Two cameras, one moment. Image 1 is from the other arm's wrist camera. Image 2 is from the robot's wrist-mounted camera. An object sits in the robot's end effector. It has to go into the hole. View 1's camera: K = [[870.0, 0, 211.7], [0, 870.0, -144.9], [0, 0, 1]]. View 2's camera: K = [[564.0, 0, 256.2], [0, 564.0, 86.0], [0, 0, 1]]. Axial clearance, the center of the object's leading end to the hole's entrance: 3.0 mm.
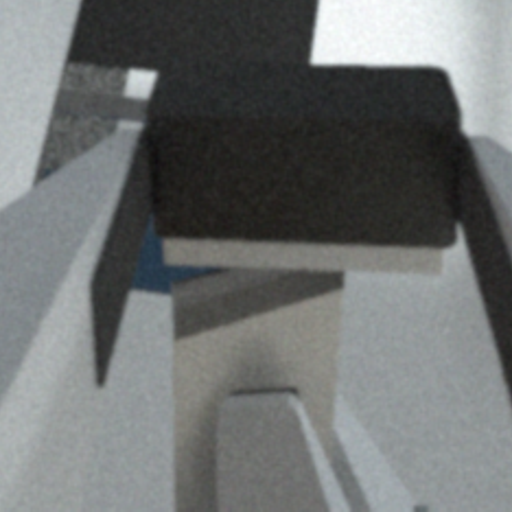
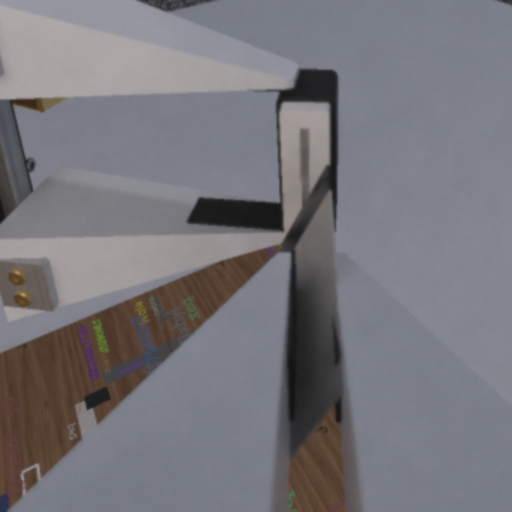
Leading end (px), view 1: [262, 257]
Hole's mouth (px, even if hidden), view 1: [302, 240]
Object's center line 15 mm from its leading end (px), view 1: [260, 337]
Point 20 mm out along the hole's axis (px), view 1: [303, 357]
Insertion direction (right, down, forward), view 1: [-0.03, -0.97, -0.24]
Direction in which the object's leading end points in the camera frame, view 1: [0.01, -0.95, -0.32]
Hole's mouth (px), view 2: [305, 180]
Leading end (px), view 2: [304, 206]
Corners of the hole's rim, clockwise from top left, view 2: [300, 129], [308, 129], [310, 227], [302, 227]
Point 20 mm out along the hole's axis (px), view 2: [298, 230]
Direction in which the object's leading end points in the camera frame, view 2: [0.07, -0.43, 0.90]
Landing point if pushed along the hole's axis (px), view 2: [305, 199]
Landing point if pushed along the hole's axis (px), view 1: [262, 239]
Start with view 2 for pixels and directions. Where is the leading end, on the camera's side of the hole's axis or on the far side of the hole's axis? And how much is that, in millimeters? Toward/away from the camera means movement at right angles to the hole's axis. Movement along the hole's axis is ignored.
5.7 mm to the far side
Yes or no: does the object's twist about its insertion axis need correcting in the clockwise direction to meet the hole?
No
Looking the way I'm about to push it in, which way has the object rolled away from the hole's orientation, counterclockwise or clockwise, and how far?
Clockwise, 26°.
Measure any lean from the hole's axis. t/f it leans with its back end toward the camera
false
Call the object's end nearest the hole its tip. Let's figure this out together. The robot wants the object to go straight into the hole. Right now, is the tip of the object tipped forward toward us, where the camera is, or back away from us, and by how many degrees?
Forward toward us, 2 degrees.
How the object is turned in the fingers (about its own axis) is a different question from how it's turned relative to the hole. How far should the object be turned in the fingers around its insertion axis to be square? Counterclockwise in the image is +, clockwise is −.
26°
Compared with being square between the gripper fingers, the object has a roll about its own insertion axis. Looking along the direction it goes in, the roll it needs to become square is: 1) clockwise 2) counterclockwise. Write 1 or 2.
2
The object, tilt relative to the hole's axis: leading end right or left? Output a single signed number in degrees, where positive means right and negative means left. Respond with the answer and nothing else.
-5
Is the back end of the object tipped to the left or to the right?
right
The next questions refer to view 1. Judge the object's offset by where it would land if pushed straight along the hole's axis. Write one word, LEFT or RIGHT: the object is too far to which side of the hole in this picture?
LEFT
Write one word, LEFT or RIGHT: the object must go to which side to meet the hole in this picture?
RIGHT
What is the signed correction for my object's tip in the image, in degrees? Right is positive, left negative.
-3°
